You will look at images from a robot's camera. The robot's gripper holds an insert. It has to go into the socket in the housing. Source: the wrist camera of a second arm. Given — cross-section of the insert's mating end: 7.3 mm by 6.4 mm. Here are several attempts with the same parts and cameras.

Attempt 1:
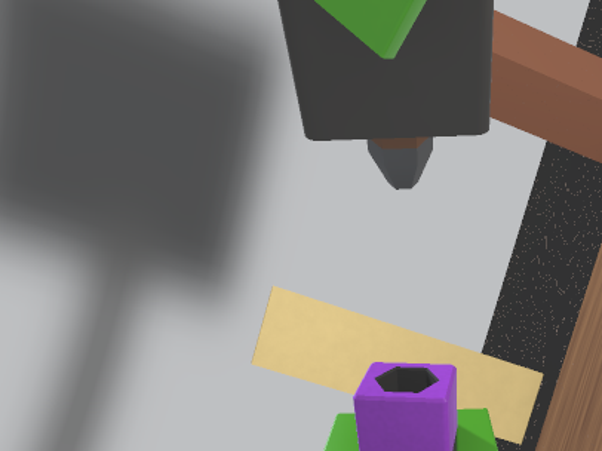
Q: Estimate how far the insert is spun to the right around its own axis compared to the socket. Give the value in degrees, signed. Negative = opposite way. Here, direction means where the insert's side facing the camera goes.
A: 10
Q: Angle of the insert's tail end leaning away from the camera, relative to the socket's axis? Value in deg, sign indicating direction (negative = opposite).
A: -20
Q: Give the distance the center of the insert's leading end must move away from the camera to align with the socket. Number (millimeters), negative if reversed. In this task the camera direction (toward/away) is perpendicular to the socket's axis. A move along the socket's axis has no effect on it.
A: -6.2
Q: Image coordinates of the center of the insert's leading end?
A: (403, 182)
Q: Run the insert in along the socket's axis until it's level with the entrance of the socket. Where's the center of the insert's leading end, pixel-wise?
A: (413, 359)
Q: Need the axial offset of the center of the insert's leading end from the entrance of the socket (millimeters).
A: 22.7 mm

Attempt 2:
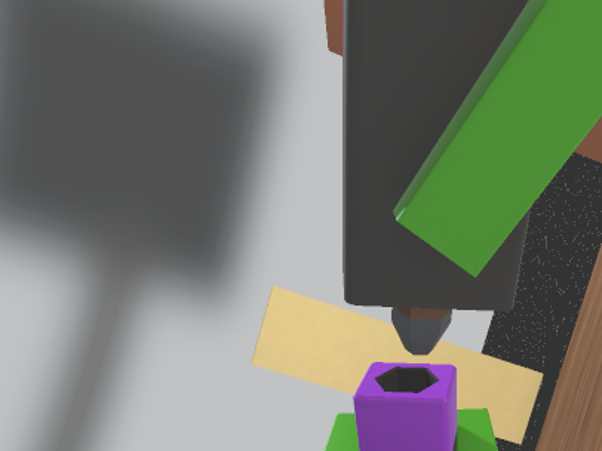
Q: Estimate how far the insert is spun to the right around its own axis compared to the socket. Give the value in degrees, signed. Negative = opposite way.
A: 16
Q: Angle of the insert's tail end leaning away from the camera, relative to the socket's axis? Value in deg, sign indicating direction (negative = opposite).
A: -4
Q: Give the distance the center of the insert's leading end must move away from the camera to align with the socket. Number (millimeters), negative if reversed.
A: 0.4
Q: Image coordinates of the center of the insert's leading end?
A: (419, 349)
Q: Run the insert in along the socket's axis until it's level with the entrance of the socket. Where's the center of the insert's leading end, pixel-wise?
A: (420, 379)
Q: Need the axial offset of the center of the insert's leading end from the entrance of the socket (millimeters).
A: 4.2 mm

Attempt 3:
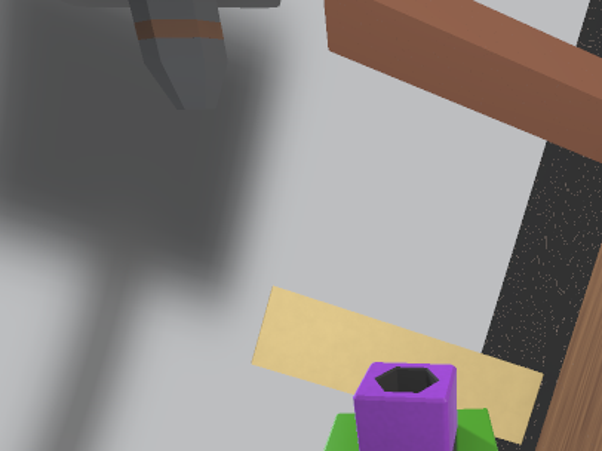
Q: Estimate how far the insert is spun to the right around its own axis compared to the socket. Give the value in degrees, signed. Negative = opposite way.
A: 22
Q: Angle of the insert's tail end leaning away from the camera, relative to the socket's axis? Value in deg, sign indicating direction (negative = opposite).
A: 1
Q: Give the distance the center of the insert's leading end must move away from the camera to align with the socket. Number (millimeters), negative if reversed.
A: 0.1
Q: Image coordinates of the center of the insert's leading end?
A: (196, 109)
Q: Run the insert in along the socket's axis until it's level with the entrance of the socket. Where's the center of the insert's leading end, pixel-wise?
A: (257, 396)
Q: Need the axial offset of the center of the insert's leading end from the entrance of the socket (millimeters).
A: 31.0 mm

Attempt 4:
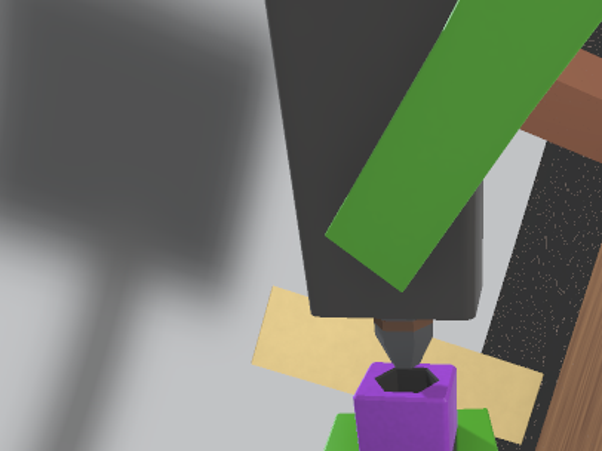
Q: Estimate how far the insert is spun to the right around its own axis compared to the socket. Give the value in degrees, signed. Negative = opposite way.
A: 0
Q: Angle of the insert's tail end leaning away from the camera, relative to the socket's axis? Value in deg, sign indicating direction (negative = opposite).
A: 0
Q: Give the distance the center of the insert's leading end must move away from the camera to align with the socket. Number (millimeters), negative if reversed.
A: 0.0
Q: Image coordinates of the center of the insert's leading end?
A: (405, 363)
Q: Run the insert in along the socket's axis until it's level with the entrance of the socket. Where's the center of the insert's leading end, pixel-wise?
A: (406, 379)
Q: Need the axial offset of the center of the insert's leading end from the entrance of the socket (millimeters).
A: 2.2 mm

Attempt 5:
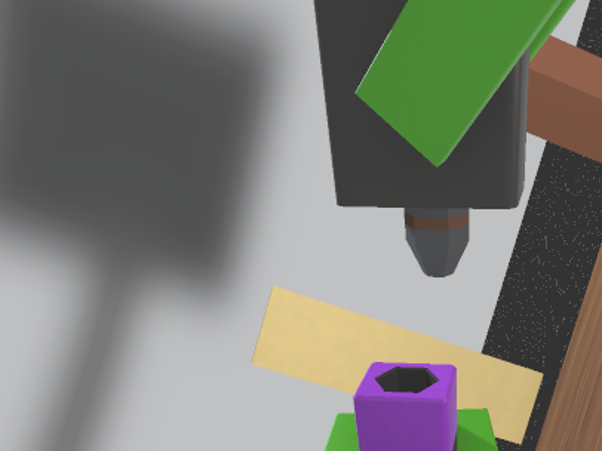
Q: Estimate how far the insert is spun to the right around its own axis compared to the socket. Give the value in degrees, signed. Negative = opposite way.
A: -3
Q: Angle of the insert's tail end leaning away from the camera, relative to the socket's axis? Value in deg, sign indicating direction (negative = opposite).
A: 0
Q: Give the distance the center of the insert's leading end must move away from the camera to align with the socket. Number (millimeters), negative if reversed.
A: 0.5
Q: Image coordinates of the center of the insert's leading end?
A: (438, 273)
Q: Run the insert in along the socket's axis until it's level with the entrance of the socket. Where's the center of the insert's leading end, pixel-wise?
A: (441, 379)
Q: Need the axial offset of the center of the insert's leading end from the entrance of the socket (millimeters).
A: 13.7 mm

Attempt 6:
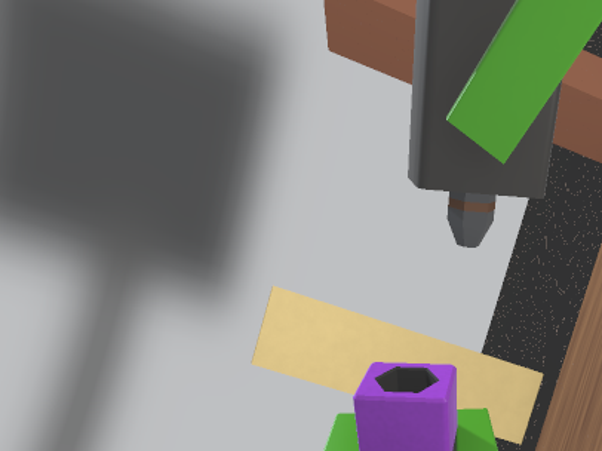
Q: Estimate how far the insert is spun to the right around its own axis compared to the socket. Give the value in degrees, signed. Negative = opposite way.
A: 16
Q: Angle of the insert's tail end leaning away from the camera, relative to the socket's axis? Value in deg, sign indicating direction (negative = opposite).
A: 2
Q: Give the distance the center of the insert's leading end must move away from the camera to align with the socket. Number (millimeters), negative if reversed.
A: -26.5
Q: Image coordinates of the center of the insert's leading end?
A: (467, 245)
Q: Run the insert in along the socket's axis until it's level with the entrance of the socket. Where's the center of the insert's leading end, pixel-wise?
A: (468, 308)
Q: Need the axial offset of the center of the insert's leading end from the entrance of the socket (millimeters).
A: 10.3 mm
